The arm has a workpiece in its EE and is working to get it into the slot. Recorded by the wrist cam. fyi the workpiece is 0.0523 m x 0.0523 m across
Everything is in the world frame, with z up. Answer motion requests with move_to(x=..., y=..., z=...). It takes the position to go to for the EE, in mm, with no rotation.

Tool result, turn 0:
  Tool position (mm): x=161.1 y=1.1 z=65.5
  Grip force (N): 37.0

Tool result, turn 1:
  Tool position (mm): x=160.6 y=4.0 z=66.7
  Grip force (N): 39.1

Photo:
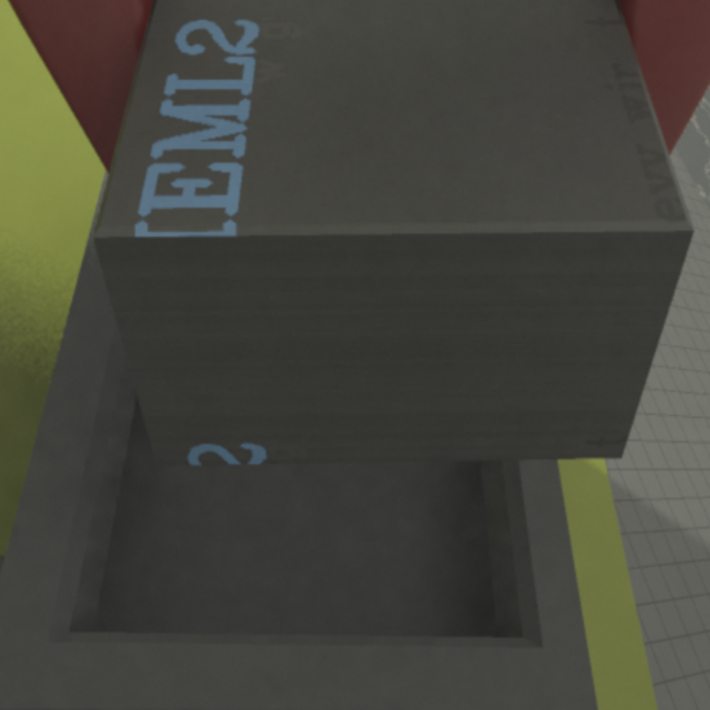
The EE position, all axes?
x=160.6 y=4.0 z=66.7
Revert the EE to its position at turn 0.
move_to(x=161.1, y=1.1, z=65.5)
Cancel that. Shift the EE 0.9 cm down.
move_to(x=160.6, y=4.0, z=57.7)
